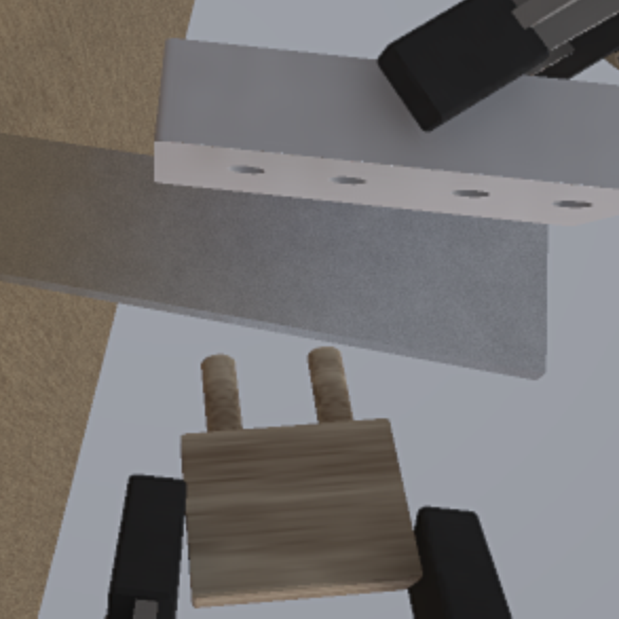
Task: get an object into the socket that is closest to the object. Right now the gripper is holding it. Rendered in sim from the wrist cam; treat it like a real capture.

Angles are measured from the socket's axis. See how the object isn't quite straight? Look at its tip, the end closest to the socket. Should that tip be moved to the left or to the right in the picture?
Right
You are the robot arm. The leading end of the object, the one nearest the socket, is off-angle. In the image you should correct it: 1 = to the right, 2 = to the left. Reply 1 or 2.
1
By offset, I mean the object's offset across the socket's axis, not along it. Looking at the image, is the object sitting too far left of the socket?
Yes
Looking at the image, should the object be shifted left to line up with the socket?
No
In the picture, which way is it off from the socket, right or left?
left
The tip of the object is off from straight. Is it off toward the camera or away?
away
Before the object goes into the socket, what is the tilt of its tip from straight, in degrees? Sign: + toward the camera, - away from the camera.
-21°
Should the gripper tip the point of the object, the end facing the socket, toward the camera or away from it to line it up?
Toward the camera
